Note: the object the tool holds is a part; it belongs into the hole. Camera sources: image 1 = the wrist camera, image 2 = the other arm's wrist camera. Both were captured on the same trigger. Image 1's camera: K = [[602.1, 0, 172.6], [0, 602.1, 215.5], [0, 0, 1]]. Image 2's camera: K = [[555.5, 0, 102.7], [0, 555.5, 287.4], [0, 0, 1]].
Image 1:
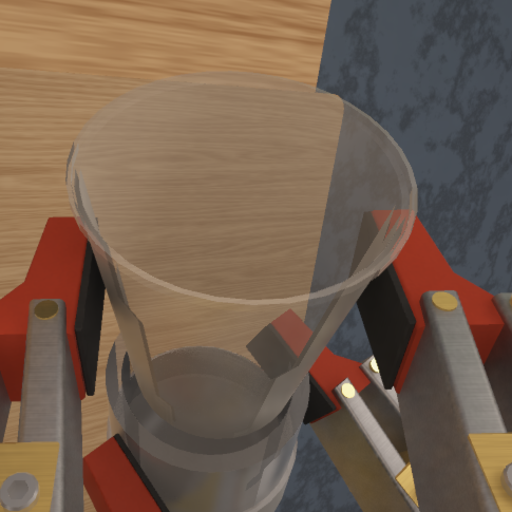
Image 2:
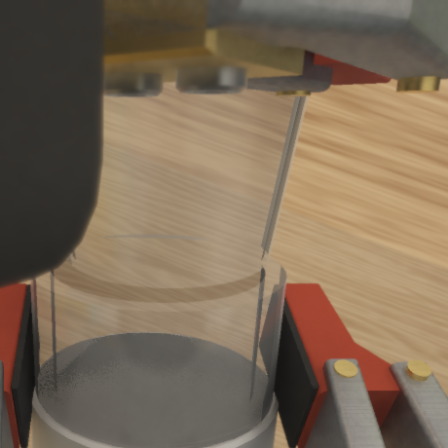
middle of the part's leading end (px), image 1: (214, 361)
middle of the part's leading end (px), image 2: (166, 252)
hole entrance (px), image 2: (155, 264)
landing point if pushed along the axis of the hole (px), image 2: (165, 265)

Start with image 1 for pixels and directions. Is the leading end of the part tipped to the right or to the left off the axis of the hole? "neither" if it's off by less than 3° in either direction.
neither
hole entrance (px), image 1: (207, 371)
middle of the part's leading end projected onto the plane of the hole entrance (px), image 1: (213, 367)

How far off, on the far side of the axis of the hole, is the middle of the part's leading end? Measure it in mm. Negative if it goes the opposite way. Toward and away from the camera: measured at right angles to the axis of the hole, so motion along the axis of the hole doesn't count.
2
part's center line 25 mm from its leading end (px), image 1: (220, 311)
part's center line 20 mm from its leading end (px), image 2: (167, 167)
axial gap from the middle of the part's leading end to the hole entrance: 3 mm
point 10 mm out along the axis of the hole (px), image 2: (157, 224)
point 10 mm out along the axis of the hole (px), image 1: (209, 352)

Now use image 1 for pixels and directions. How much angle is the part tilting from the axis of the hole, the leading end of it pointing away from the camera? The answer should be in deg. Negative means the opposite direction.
2

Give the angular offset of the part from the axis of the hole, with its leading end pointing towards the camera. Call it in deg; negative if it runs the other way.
-2

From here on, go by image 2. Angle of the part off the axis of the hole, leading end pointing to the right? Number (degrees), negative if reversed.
1
